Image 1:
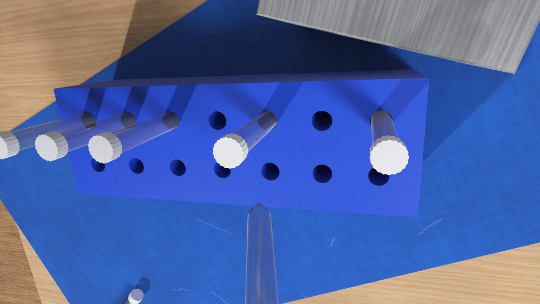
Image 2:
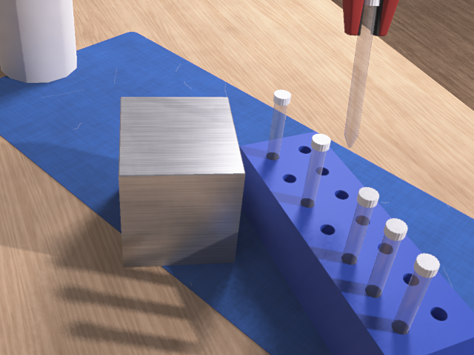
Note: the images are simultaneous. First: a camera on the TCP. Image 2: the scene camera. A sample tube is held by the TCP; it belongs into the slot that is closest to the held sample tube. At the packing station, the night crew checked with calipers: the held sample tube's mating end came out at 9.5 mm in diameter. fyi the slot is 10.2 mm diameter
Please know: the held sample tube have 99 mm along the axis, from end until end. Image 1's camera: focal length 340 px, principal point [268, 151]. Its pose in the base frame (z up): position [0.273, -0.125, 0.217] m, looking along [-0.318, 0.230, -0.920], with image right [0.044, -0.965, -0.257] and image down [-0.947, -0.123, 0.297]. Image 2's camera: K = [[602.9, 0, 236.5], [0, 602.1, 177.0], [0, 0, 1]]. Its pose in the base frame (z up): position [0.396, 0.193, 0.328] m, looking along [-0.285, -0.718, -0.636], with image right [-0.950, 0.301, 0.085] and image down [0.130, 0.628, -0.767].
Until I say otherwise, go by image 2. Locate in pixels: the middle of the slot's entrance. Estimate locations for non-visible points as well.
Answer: [341, 194]
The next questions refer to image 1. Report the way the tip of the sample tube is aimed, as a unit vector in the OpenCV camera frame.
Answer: [-0.04, -0.39, 0.92]
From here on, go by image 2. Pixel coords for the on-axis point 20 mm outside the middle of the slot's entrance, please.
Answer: [347, 173]
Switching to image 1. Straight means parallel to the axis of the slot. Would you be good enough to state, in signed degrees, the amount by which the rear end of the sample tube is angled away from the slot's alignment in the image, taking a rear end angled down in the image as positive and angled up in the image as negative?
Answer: +5°
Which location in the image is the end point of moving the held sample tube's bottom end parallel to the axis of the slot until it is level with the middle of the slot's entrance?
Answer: [279, 173]
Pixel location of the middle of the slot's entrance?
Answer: [270, 171]
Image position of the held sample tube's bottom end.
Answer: [259, 205]
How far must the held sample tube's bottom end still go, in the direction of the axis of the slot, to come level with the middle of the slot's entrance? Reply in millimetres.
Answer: 39 mm
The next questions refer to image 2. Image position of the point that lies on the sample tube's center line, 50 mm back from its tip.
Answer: [359, 74]
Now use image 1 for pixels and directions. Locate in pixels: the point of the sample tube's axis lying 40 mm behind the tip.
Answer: [260, 271]
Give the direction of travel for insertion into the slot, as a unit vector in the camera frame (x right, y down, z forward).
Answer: [0.26, -0.30, 0.92]
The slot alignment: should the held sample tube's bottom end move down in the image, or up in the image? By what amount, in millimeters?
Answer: 0 mm
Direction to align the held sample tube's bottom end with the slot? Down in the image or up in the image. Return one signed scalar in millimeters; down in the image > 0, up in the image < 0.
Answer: 0
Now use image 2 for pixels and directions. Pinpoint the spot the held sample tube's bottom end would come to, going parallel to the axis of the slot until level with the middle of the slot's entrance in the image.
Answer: [338, 190]
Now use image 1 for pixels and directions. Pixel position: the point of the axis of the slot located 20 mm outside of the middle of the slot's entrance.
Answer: [259, 186]
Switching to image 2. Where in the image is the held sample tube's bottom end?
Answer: [349, 147]
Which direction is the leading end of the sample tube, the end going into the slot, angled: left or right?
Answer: right
